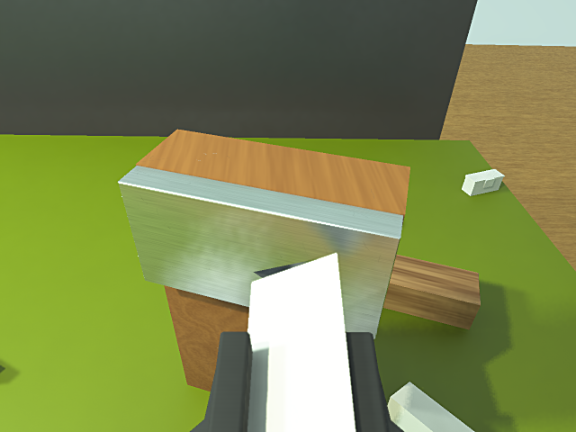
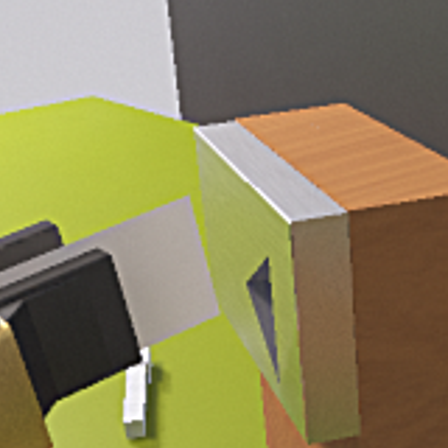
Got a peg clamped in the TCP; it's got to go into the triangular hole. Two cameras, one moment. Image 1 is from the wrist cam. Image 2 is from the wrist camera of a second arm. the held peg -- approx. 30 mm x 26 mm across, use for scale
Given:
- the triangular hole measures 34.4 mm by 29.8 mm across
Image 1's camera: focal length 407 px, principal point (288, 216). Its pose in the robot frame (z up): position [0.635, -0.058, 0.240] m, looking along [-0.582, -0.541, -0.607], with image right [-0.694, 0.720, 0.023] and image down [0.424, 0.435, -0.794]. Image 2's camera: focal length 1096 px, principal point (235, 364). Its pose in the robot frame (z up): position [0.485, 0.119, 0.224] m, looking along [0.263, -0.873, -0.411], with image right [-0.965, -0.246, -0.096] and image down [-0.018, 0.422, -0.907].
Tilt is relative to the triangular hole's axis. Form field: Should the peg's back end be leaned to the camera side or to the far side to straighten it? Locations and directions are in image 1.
The back end should be leaned 5° to the camera side.
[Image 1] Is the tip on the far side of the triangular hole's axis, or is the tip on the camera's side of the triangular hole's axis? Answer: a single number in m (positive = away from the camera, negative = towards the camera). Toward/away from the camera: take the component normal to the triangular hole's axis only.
-0.0214
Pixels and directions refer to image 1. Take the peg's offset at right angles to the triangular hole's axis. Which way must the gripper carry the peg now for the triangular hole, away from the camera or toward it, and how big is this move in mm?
Away from the camera, 21.4 mm.
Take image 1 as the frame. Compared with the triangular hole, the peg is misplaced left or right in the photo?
Right
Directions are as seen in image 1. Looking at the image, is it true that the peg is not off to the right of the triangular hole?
No
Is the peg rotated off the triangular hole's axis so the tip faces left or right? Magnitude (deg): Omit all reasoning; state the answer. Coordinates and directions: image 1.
Left, 18°
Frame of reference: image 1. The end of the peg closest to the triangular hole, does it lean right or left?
It leans left.
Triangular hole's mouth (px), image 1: (300, 283)
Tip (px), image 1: (305, 282)
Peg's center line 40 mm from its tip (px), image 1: (309, 413)
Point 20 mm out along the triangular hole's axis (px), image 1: (286, 323)
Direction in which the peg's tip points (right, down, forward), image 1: [0.00, -0.71, 0.70]
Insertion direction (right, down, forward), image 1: [0.29, -0.58, 0.77]
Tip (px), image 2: (187, 248)
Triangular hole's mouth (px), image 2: (264, 308)
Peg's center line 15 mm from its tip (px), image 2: (132, 272)
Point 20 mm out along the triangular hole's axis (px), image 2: (186, 322)
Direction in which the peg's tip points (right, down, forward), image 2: [0.84, -0.41, 0.35]
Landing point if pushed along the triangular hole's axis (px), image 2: (262, 235)
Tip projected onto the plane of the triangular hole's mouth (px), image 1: (318, 246)
